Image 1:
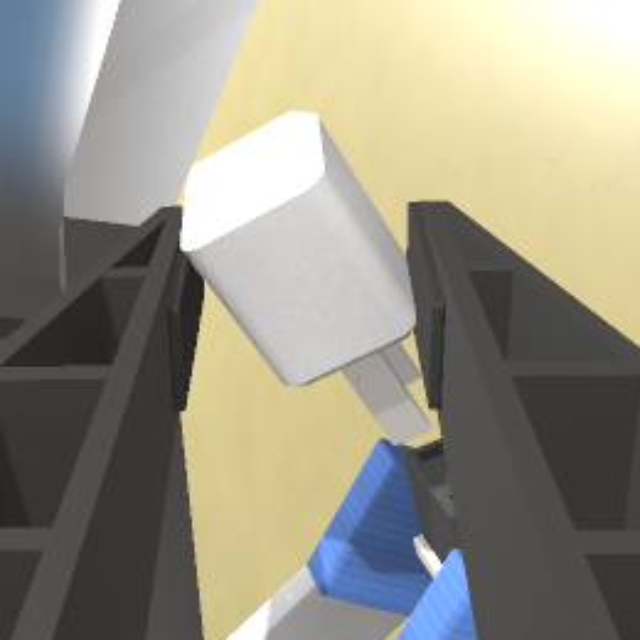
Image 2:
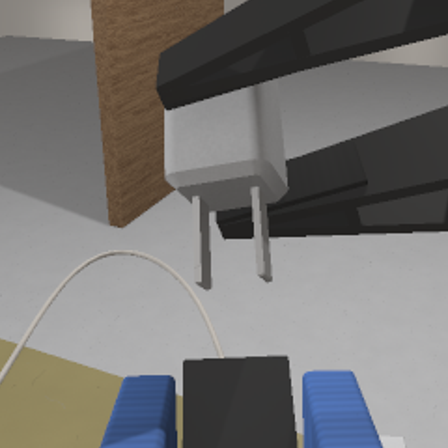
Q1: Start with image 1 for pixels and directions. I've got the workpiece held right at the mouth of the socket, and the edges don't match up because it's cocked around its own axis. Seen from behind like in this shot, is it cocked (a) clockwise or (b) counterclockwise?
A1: a

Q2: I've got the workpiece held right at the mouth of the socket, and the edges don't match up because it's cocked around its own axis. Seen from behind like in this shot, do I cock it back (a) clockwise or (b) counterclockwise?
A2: b

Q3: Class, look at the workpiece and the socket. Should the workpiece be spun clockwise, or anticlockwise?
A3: anticlockwise

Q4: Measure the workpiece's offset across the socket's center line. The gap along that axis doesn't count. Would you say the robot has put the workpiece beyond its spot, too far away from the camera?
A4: No

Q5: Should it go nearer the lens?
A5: No

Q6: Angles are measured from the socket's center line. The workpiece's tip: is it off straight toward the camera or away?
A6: Away, by 4°.

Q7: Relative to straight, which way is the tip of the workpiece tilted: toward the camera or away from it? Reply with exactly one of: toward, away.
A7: away

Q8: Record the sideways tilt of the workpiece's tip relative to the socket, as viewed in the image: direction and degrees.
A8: Right, 16°

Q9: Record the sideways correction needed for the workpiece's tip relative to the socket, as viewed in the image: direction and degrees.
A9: Left, 16°

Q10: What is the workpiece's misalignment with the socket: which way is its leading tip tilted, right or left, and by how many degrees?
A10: Right, 16 degrees

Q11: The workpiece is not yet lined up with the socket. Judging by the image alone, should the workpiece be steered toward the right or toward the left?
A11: Toward the right

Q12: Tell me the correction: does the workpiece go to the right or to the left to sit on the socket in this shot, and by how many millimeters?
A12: To the right, 5.1 millimeters
